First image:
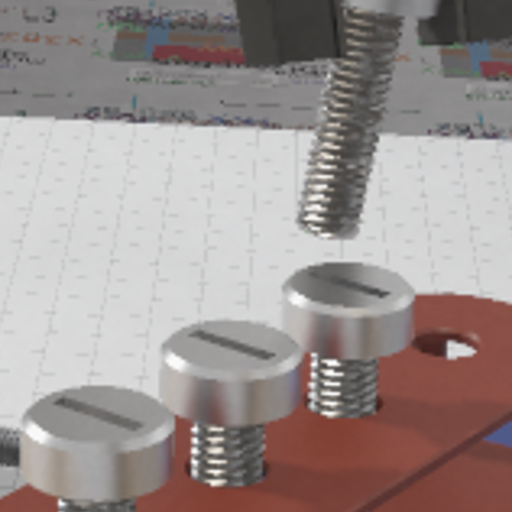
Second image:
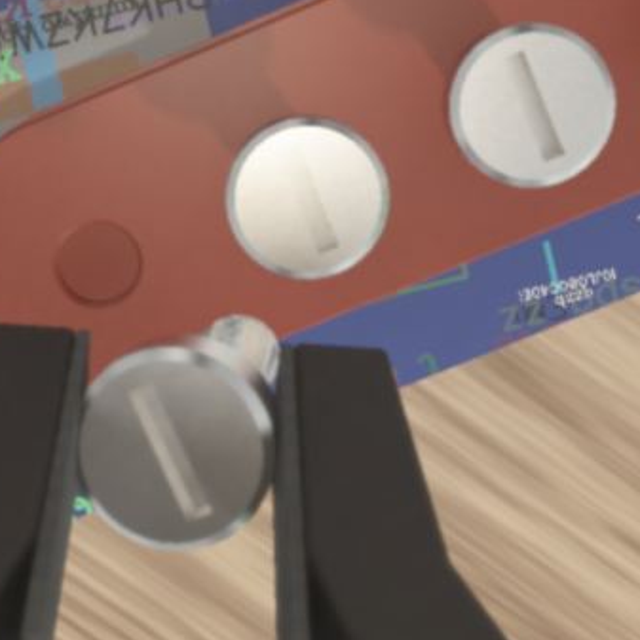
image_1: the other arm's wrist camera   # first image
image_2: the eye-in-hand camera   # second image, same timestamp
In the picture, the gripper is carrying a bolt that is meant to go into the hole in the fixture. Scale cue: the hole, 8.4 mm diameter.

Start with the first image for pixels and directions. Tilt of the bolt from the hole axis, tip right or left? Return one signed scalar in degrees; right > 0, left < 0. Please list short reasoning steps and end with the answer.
Tip at (326, 229)
20 mm back along its center line: (360, 70)
If it were straight, that would be at (334, 70)
The difference has a component of 25.4 px right
At about 8.6 px/mm, that's 25.4 / 8.6 = 3.0 mm
Its tail end leans asin(3.0 / 20) = 9° that way, so its tip points left
Answer: -9
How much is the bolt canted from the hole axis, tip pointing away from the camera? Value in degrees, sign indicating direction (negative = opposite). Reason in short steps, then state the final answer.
If it were straight, the bolt would be seen about 69° from end-on
It's seen about 73° from end-on
Its tail end leans 73 - 69 = 4° farther from the camera, so its tip points closer to the camera
Answer: -4
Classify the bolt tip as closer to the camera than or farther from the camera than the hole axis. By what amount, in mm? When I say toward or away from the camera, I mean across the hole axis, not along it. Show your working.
Tip at (326, 229), hole at (445, 341)
Gap along the axis ≈ 15.1 mm
Pushed straight in, it lands at (320, 345)
Its miss has a component of 10.9 px closer to the camera
Scale that way ≈ 3.27 px/mm
Offset = 10.9 / 3.27 = 3.3 mm
Answer: 3.3 mm closer
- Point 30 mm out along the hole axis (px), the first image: (461, 110)
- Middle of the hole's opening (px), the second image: (97, 264)
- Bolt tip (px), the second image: (239, 355)
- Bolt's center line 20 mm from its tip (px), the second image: (204, 405)
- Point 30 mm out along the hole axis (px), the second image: (73, 325)
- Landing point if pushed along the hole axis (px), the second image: (236, 322)
